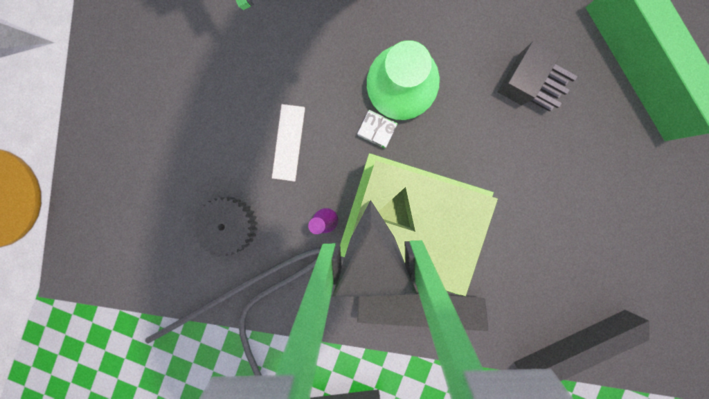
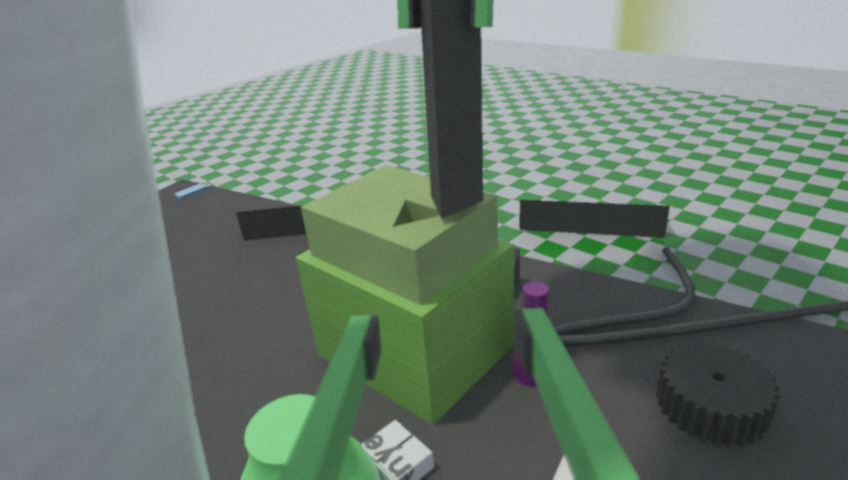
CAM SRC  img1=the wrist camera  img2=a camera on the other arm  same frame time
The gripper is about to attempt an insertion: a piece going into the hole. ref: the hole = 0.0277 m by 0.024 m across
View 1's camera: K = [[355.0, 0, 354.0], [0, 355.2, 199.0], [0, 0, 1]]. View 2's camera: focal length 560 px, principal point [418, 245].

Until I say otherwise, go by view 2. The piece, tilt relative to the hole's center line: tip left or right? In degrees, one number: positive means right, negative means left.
-1
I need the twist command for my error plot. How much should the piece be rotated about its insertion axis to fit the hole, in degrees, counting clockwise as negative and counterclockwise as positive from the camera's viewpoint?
-20°
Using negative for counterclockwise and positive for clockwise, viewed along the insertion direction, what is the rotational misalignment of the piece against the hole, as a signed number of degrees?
-20°
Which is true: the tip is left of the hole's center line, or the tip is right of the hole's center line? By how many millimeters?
Right, 17.0 mm
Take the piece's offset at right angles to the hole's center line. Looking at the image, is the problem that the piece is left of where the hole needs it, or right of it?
It's right of it.
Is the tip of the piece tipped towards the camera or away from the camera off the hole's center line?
Towards
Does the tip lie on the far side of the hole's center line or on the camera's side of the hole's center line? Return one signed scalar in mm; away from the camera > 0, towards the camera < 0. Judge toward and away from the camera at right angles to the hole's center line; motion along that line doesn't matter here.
0.6
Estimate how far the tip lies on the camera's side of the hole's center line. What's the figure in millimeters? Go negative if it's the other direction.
-0.6
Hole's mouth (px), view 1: [397, 212]
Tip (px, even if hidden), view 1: [371, 224]
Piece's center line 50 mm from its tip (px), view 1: [372, 240]
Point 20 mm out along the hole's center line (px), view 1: [400, 214]
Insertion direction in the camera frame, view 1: [0.04, -0.02, 1.00]
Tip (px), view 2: [451, 206]
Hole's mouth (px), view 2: [415, 213]
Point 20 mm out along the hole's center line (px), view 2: [411, 173]
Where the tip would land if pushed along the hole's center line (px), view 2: [451, 209]
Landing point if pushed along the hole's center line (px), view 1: [371, 224]
